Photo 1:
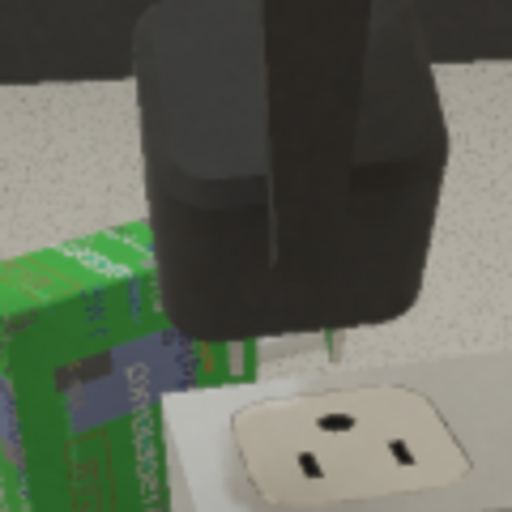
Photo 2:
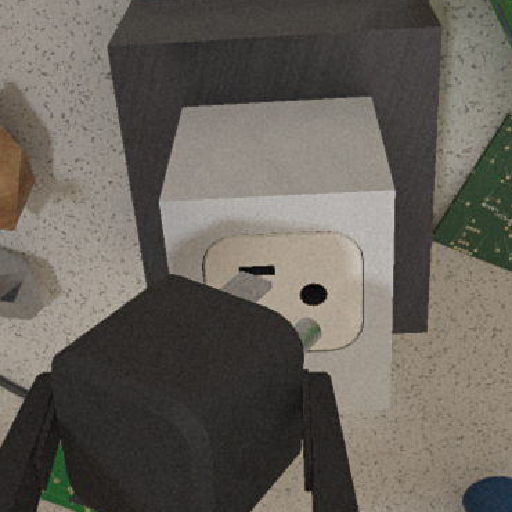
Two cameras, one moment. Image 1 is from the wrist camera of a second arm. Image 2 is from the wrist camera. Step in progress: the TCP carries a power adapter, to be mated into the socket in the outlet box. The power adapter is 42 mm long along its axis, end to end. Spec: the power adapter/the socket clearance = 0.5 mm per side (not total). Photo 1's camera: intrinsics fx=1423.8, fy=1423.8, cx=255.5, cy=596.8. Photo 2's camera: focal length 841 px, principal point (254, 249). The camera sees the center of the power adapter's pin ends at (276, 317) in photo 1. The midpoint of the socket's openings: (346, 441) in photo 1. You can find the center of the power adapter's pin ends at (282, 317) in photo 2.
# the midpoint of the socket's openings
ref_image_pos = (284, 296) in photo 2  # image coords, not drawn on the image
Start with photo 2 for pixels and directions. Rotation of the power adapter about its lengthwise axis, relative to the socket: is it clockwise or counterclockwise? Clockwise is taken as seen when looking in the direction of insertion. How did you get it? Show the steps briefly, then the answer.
Across its tip, its midline runs from (243, 303) to (322, 332)
Matched to the socket, that would run from (244, 305) to (322, 330)
So it's rolled about 3° clockwise
So: clockwise

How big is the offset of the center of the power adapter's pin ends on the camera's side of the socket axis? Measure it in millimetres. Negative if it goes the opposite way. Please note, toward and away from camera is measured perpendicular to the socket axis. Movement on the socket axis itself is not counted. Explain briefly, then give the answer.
Photo 2: tip at (282, 317), socket at (284, 296)
Photo 1: tip at (276, 317), socket at (346, 441)
Let g be the gap along the axis, d the offset away from photo 2's camera, and s the offset to the right in photo 2
s ≈ -0.4 mm
In photo 2 it looks 3.8 mm out along the axis: 0.57 g + 0.82 d = 3.8
In photo 1 it looks 16.1 mm out along the axis: 0.88 g + 0.09 d + 0.46 s = 16.1
Solving: g = 19.4 mm, d = -8.9 mm
So: 8.9

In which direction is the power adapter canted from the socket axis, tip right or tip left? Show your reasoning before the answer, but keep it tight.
Tip at (282, 317)
30 mm back along its center line: (177, 415)
If it were straight, that would be at (283, 439)
The difference has a component of 106.6 px left
At about 6.7 px/mm, that's 106.6 / 6.7 = 15.9 mm
Its tail end leans asin(15.9 / 30) = 32° that way, so its tip points right
So: right

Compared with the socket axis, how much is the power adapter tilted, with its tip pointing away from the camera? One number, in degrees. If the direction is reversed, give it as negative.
1

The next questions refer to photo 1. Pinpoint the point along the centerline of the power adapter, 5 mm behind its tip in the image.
(277, 294)

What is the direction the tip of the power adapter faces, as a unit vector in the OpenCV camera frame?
[-0.02, 0.41, 0.91]

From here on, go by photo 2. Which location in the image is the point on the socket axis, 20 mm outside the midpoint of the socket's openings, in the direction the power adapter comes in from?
(285, 359)

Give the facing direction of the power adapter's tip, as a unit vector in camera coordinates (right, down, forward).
[0.55, -0.44, 0.71]

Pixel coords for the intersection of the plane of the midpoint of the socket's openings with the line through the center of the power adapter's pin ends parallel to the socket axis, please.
(281, 258)

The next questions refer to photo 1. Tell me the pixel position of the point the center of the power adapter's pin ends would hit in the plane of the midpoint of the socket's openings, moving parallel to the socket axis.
(282, 450)

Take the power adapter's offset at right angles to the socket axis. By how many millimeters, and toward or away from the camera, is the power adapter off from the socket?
1.9 mm toward the camera.

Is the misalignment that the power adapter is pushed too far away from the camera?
No
